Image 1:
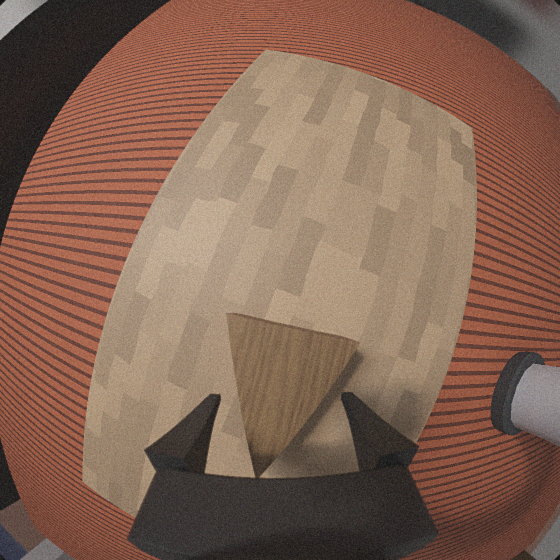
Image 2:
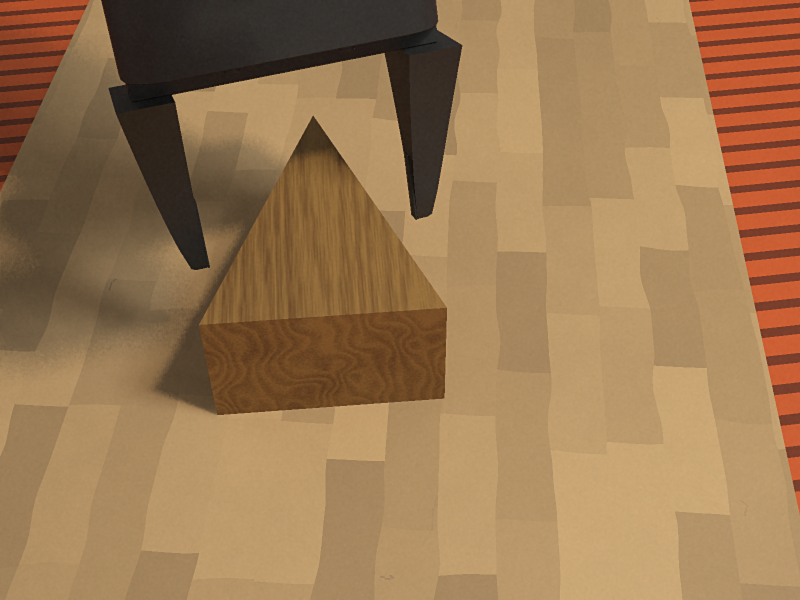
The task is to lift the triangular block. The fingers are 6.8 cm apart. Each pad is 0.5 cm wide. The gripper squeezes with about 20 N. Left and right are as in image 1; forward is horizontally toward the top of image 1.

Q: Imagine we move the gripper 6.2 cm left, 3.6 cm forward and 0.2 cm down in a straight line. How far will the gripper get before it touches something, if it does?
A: About 1.0 cm
